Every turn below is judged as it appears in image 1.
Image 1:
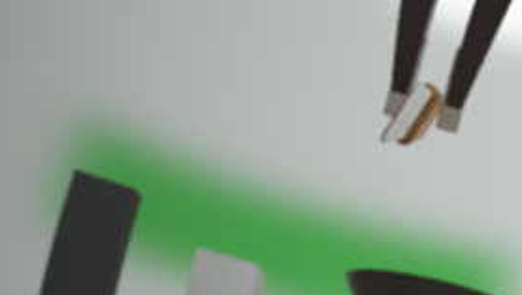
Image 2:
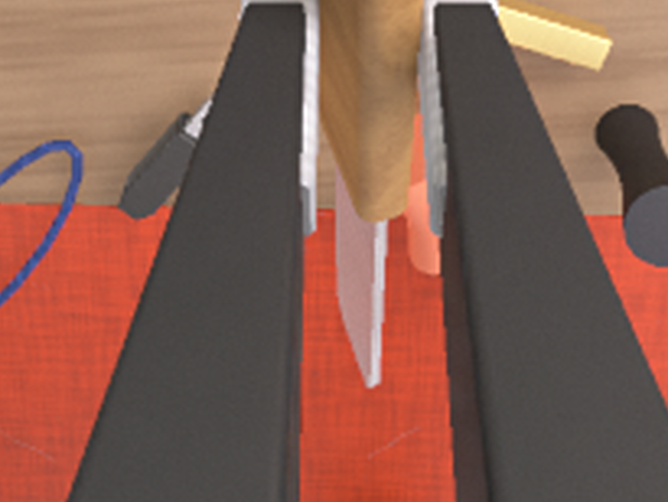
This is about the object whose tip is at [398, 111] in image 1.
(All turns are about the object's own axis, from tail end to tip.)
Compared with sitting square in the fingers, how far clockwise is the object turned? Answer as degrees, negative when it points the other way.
20
